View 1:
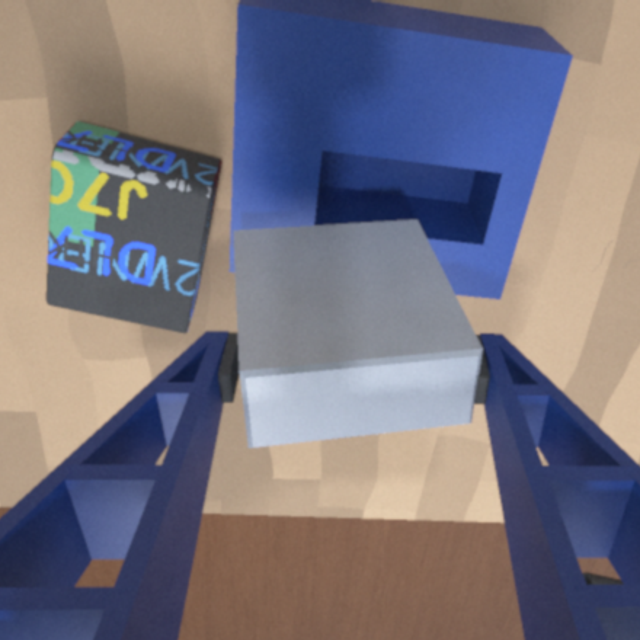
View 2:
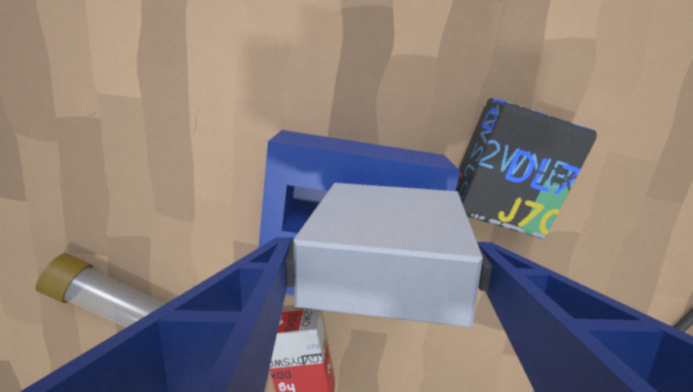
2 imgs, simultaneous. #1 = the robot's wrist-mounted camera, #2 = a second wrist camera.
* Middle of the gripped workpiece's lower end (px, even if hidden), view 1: (327, 257)
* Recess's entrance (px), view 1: (406, 200)
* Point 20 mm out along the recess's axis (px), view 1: (413, 233)
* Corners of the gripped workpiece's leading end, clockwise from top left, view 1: (237, 232), (412, 221), (408, 280), (243, 292)
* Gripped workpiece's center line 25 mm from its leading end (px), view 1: (340, 310)
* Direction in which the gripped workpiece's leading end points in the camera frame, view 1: [-0.19, -0.59, 0.78]
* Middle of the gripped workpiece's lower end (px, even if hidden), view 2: (393, 210)
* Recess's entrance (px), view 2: (339, 216)
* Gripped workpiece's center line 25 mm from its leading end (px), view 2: (389, 235)
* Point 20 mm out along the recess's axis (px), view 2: (336, 235)
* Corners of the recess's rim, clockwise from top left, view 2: (286, 184), (398, 201), (389, 247), (281, 231)
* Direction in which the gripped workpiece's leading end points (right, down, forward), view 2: [0.16, -0.29, 0.94]
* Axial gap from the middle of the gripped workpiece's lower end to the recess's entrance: 15.3 mm
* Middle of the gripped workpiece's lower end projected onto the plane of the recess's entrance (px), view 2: (390, 198)
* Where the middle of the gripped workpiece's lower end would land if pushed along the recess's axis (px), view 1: (327, 230)

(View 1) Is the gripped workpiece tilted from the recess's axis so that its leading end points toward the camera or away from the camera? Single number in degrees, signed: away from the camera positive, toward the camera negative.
-1

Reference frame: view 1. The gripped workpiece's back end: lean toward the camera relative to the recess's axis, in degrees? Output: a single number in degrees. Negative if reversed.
-1

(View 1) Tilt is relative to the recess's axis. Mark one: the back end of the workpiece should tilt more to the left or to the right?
left

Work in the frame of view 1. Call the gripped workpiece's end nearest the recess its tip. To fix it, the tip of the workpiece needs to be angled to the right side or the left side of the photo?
It needs to be angled to the right side.

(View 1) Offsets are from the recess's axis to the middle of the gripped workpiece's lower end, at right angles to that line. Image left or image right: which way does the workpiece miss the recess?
Image left

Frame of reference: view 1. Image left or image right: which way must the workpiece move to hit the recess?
Image right

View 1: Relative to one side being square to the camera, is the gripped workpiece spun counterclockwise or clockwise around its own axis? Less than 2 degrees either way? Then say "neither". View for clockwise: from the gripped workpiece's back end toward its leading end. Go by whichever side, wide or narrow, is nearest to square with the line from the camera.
Clockwise

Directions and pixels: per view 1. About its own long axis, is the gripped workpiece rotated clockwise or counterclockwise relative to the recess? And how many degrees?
7 degrees counterclockwise

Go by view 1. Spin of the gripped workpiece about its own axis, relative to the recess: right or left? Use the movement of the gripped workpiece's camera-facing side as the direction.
Left

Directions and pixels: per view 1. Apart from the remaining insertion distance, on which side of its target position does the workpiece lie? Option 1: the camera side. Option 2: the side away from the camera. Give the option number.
2

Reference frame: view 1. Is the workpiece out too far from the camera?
Yes
